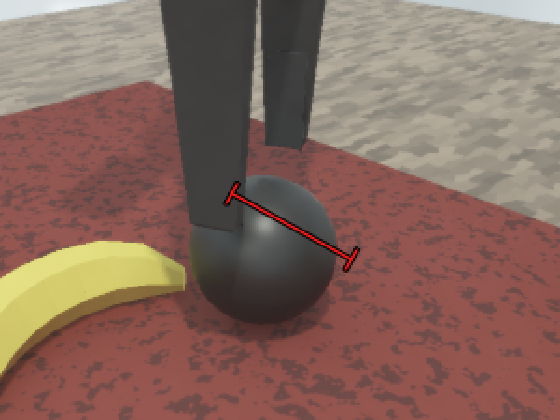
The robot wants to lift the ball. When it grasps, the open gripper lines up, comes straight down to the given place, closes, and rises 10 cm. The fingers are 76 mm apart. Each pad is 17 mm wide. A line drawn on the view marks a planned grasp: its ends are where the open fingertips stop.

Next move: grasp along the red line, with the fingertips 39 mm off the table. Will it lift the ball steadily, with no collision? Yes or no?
Yes
